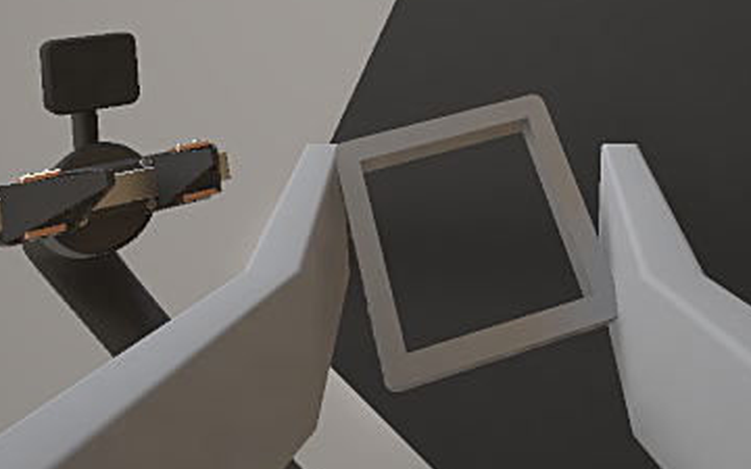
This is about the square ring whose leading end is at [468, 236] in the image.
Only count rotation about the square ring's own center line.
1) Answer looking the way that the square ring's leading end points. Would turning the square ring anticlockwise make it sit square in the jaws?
No
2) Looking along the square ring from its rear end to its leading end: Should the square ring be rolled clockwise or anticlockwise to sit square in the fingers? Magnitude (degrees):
Clockwise, 17°
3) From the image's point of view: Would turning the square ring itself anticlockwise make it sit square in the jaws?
No
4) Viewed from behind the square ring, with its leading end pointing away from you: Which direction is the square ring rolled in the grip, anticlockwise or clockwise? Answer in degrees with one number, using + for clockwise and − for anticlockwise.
-17
